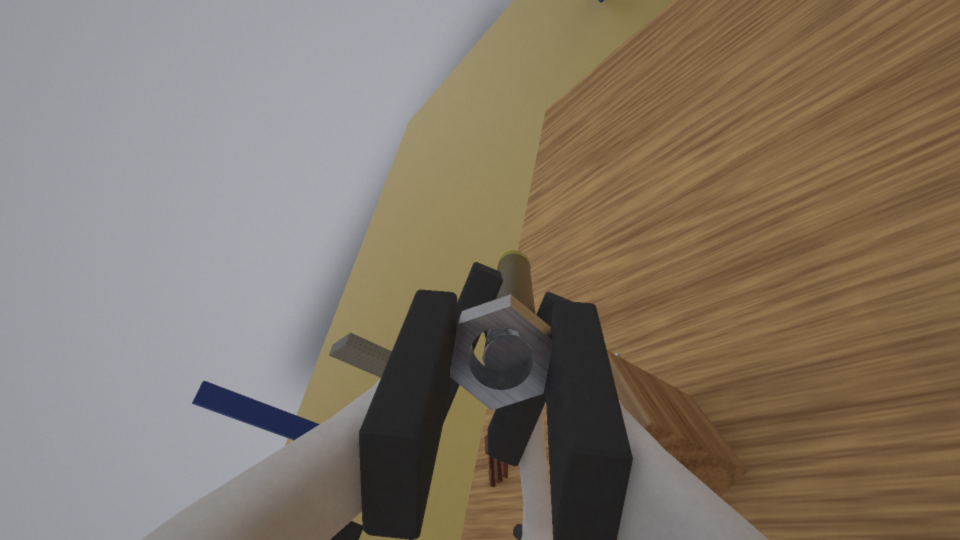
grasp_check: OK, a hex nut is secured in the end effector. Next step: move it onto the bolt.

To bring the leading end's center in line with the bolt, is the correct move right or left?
right
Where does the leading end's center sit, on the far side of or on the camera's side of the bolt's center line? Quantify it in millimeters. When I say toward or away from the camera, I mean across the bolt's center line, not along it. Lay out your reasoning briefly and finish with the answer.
Leading end at (501, 342), bolt at (508, 360)
Gap along the axis ≈ 0.4 mm
Pushed straight on, it lands at (502, 342)
Its miss has a component of 17.6 px towards the camera
Scale that way ≈ 5.31 px/mm
Offset = 17.6 / 5.31 = 3.3 mm
Answer: camera's side, 3.3 mm
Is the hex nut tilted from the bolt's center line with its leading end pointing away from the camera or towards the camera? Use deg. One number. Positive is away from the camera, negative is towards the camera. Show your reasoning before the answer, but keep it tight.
If it were straight, the hex nut would be seen about 17° from end-on
It's seen about 18° from end-on
Its back end leans 18 - 17 = 1° away from the camera, so its leading end points towards the camera
Answer: -1
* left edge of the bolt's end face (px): (482, 358)
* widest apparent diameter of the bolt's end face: 53 px
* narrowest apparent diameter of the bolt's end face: 50 px
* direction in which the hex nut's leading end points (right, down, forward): [0.07, -0.19, 0.98]
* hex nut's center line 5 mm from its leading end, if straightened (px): (501, 351)
